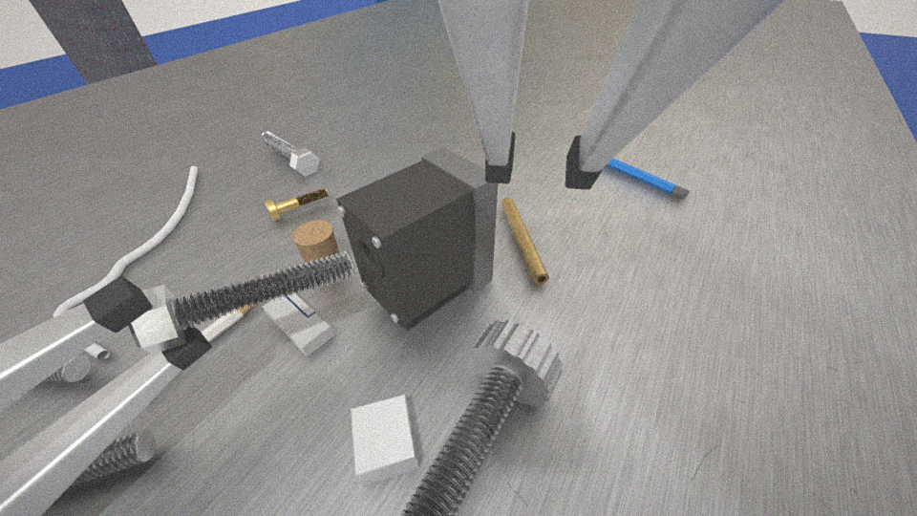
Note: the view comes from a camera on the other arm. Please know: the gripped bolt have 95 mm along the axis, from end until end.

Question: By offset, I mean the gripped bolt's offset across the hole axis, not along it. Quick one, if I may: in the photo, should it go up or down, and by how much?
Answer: Down, 1 mm
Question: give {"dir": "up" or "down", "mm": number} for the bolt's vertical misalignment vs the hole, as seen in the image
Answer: {"dir": "up", "mm": 1}
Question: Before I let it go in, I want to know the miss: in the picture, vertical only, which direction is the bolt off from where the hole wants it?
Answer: Up
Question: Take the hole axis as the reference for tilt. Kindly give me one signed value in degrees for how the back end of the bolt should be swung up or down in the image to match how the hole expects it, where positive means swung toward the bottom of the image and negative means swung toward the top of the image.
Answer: +13°
